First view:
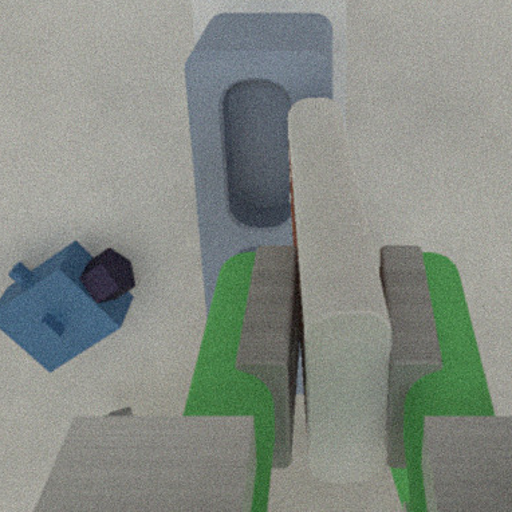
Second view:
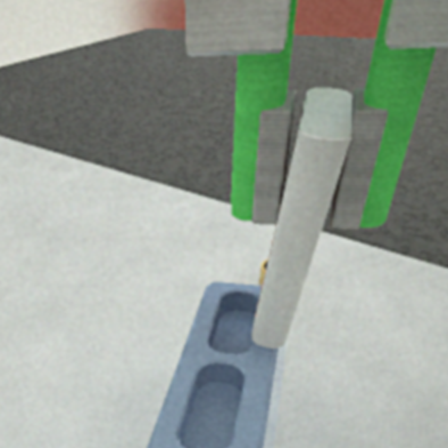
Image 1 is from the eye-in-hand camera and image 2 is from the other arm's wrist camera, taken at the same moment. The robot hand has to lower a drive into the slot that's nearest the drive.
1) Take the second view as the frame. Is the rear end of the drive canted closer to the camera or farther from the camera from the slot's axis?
Closer

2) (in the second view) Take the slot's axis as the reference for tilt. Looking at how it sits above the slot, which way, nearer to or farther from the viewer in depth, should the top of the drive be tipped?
Away from the viewer

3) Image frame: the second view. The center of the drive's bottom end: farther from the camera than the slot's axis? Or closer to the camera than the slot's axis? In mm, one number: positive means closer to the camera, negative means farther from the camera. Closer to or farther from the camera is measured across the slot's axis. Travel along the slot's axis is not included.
1.1

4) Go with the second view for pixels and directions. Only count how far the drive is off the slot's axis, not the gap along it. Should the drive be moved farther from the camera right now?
Yes

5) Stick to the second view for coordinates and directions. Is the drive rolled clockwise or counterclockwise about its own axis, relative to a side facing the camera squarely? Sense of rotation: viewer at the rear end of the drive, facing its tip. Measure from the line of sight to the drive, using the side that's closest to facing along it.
Counterclockwise

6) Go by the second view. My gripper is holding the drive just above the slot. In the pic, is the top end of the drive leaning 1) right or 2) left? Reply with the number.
1

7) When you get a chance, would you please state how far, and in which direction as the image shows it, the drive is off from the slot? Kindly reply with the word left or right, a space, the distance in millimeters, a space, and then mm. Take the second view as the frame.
right 14.6 mm

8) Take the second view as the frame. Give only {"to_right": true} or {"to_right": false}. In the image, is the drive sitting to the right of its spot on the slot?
{"to_right": true}

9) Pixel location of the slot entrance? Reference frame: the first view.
(259, 158)

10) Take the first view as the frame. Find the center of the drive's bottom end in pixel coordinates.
(315, 165)

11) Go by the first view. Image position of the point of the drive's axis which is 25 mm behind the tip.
(323, 223)

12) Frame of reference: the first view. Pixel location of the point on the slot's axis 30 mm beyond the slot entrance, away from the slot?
(245, 220)

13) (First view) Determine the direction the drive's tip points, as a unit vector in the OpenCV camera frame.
[-0.10, -0.44, 0.89]

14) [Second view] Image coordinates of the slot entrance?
(235, 319)

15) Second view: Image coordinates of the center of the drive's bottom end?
(272, 315)

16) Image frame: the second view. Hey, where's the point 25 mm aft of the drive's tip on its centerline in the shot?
(287, 262)

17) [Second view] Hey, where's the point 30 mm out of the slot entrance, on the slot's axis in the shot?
(239, 253)

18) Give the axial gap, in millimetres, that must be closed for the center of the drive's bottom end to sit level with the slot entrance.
3.9 mm

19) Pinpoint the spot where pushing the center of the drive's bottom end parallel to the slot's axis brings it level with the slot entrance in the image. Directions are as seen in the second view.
(271, 323)

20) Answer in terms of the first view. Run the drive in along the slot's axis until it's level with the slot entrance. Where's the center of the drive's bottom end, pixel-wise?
(316, 158)

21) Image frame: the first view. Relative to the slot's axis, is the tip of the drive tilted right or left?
Left

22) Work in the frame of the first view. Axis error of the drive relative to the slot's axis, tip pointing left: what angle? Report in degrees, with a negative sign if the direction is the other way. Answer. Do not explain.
6

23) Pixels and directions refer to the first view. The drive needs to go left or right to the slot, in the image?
Left

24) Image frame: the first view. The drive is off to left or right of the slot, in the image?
Right
